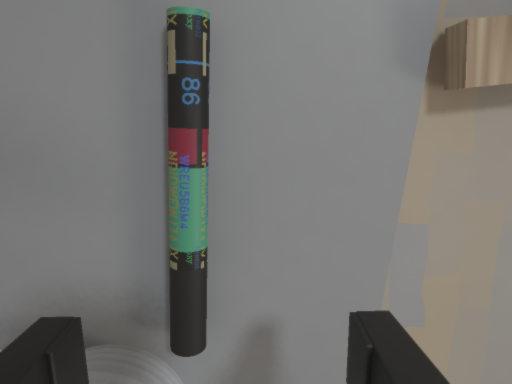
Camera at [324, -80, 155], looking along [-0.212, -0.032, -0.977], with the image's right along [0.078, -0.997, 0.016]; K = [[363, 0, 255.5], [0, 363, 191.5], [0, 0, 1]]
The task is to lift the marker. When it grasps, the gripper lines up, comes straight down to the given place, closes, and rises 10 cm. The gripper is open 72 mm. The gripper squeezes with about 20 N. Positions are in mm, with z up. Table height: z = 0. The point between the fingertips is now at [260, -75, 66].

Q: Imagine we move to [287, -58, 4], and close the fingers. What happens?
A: It's held firmly, and lifts cleanly.

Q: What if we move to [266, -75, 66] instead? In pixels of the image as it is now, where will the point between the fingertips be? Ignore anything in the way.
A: [218, 329]

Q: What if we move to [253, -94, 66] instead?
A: [284, 374]

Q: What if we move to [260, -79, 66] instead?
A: [230, 350]
